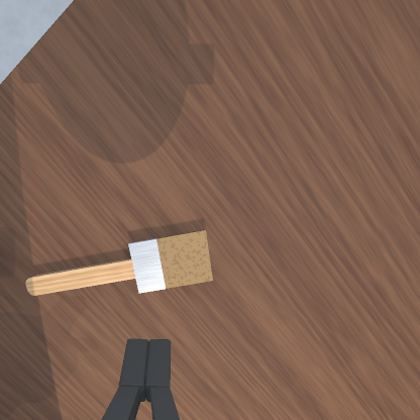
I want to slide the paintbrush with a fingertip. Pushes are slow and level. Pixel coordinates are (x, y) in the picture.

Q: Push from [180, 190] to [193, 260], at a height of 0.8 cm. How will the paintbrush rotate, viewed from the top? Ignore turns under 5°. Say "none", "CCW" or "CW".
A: CW
